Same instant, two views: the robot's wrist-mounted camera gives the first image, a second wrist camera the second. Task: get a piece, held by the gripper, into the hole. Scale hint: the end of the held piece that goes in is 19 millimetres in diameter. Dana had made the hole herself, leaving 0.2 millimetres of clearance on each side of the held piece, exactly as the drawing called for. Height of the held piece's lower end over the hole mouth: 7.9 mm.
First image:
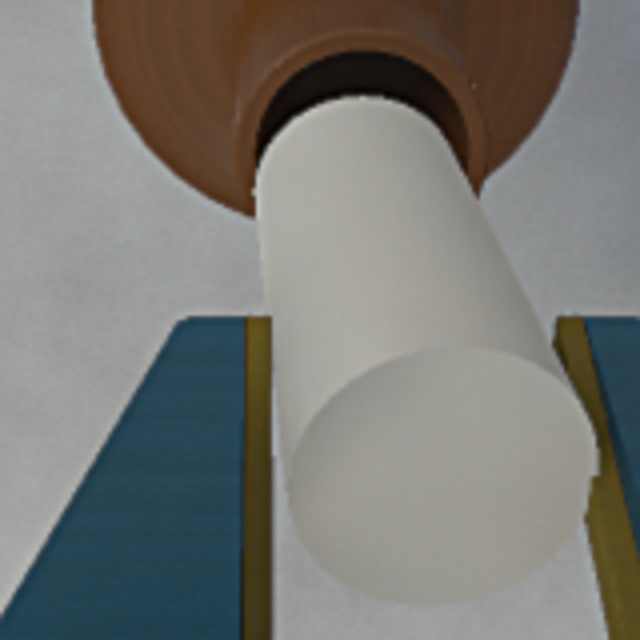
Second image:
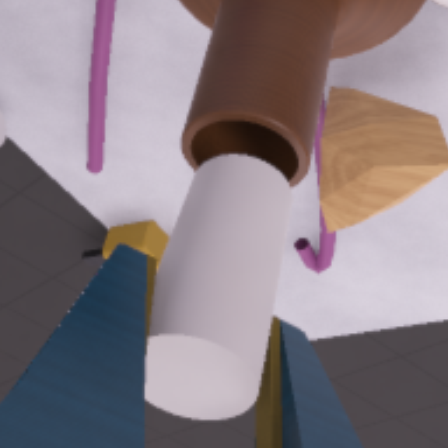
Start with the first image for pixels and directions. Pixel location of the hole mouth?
(362, 153)
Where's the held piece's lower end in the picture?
(356, 189)
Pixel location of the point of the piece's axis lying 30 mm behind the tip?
(417, 394)
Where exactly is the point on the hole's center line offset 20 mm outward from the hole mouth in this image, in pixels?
(377, 237)
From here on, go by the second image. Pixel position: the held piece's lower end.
(242, 192)
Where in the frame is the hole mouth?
(244, 156)
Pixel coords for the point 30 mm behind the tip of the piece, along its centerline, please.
(204, 328)
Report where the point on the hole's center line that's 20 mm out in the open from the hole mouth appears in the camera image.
(222, 249)
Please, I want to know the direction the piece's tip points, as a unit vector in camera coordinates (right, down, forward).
[0.18, -0.68, 0.71]
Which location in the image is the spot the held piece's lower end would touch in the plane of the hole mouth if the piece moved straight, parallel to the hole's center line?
(250, 157)
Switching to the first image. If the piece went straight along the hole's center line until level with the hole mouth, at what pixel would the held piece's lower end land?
(351, 158)
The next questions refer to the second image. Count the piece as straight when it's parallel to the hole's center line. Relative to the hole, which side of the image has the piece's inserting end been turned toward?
Right
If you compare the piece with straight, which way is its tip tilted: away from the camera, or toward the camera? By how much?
Away from the camera, 9 degrees
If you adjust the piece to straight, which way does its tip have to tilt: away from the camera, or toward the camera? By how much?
Toward the camera, 9 degrees
